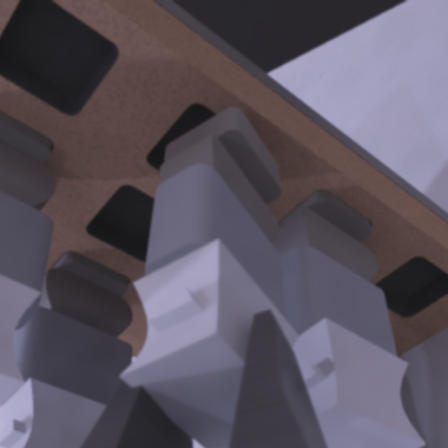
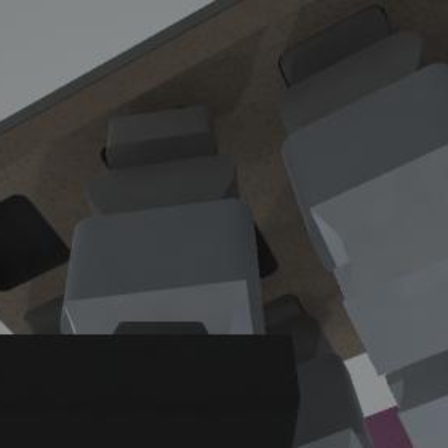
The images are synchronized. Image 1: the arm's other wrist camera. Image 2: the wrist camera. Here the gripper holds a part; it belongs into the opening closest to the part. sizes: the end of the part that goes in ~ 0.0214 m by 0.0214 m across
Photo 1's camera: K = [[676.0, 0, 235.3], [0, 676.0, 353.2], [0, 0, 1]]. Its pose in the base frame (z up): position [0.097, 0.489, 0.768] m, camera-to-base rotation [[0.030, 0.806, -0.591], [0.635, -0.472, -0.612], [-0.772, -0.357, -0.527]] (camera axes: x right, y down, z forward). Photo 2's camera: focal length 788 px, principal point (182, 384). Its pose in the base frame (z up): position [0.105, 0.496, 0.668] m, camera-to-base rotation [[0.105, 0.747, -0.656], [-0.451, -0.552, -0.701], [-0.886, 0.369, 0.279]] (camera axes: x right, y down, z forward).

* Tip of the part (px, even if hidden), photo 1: (223, 157)
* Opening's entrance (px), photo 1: (203, 154)
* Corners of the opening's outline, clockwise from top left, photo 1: (194, 100), (264, 148), (211, 201), (143, 160)
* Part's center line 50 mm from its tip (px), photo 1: (220, 296)
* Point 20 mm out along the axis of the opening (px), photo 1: (203, 208)
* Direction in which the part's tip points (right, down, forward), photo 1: [0.00, -0.74, 0.67]
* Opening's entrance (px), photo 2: (166, 166)
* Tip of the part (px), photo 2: (167, 155)
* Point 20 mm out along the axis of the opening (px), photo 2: (175, 222)
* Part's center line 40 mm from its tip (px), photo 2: (164, 278)
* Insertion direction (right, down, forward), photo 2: [-0.10, -0.75, 0.66]
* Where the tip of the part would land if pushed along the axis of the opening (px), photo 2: (166, 145)
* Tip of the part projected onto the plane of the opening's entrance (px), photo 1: (222, 147)

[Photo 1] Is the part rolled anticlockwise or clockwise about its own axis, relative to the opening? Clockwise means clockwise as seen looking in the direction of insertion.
Clockwise

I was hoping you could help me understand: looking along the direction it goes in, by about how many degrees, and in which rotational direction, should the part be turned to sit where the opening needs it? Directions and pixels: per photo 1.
18° counterclockwise

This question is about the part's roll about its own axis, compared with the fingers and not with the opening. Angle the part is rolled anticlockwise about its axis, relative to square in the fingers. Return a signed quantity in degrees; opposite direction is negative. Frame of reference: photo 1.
9

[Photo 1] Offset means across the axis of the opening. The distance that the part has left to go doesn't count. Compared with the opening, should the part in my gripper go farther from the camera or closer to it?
It should go farther from the camera.

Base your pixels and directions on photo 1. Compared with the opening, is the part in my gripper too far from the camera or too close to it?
It's too close to the camera.

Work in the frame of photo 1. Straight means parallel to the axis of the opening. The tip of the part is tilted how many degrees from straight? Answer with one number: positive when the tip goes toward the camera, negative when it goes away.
-6°

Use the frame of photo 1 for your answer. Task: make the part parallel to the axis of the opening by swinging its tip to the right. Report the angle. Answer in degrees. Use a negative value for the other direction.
-2

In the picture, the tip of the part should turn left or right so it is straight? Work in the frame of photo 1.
left
